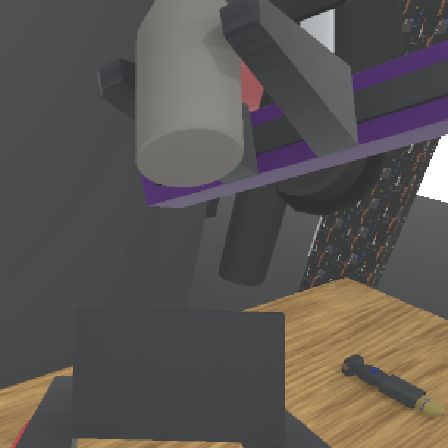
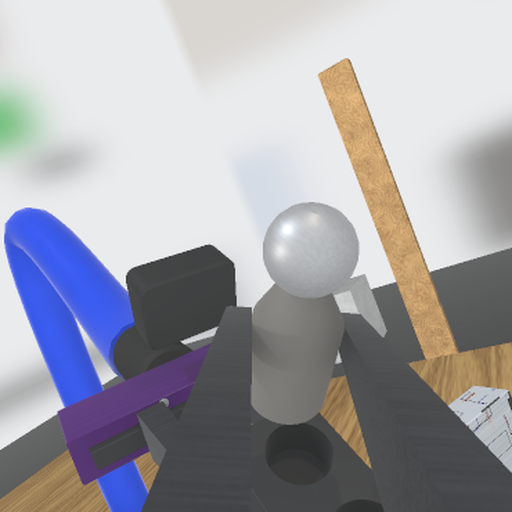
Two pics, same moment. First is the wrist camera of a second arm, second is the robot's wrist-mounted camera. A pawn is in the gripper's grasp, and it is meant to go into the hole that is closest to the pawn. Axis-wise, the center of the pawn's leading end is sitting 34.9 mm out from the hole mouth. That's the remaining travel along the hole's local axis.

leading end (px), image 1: (188, 161)
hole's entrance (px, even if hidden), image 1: (155, 323)
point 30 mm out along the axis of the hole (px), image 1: (158, 185)
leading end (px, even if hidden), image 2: (285, 390)
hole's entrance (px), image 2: (299, 451)
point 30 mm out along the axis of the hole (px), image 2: (304, 394)
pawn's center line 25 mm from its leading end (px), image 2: (295, 331)
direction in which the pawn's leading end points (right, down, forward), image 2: [-0.05, 0.75, 0.66]
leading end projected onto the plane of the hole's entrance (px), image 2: (281, 457)
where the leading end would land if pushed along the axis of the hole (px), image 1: (186, 323)
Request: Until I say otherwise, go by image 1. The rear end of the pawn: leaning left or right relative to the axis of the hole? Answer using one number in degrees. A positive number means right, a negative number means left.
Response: -1
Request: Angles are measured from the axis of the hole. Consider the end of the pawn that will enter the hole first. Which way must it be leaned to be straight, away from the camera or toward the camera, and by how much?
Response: Away from the camera, 5°
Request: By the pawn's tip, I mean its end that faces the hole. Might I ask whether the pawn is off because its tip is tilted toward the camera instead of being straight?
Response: Yes
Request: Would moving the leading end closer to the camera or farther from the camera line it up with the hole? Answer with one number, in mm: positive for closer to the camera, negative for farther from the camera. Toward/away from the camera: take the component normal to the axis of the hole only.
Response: -0.5
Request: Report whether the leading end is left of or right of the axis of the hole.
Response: right
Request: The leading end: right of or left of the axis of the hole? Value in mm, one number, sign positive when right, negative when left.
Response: 6.4
